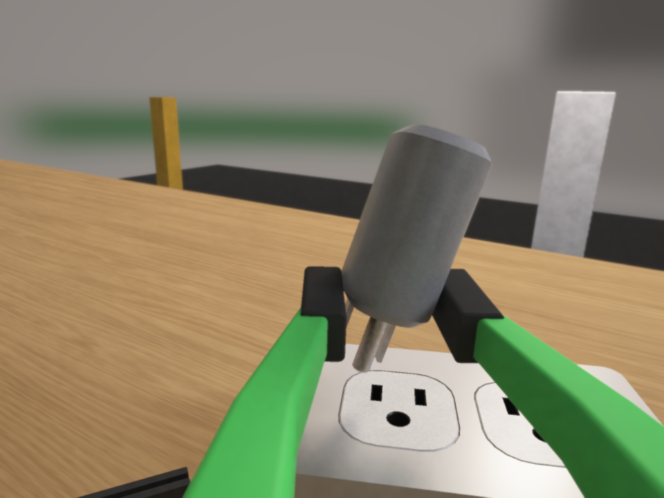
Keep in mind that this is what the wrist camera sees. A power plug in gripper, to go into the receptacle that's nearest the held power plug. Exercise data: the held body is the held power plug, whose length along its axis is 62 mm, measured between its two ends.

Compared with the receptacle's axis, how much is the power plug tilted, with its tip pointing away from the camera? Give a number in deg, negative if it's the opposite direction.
-10

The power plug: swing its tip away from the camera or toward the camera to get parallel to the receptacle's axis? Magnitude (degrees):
away, 10°

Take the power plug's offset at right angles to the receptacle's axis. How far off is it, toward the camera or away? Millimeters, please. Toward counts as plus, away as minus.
+1.7 mm

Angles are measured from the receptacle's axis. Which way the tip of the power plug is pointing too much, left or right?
It points too much to the left.

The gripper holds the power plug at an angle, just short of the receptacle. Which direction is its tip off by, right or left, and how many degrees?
Left, 17 degrees

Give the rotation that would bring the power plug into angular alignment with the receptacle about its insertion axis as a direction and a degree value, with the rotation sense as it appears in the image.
clockwise 9 deg

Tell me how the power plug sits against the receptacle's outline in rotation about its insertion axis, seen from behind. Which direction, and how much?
Counterclockwise, 9 degrees

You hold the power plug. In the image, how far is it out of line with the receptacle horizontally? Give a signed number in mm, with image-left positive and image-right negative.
+12.0 mm
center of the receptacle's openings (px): (398,405)
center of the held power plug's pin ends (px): (357,359)
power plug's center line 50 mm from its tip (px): (424,185)
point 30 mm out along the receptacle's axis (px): (406,308)
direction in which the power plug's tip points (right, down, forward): [-0.33, 0.93, 0.17]
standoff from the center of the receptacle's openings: 14.5 mm
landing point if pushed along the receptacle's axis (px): (355,405)
